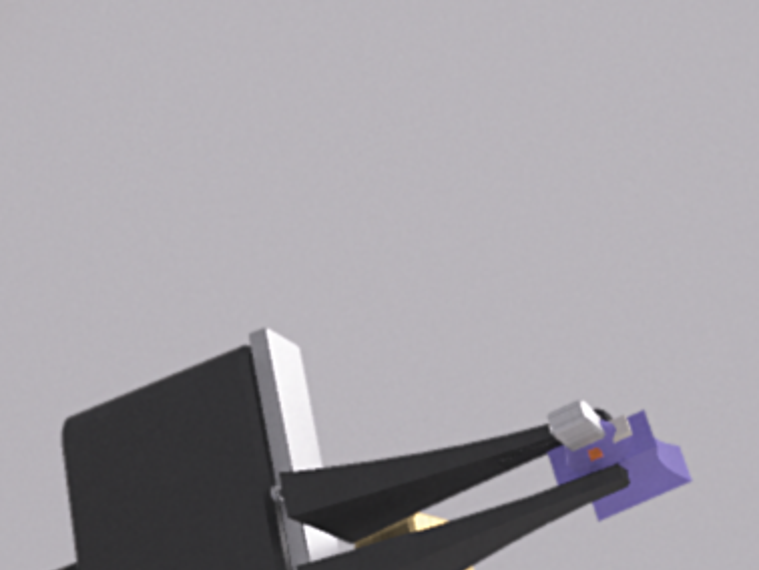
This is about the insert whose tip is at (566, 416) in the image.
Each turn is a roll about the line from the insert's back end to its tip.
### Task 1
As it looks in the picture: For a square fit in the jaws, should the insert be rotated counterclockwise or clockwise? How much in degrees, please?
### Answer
clockwise, 4°
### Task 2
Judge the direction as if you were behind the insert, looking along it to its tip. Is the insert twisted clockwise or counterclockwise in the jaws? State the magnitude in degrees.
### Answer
clockwise, 4°
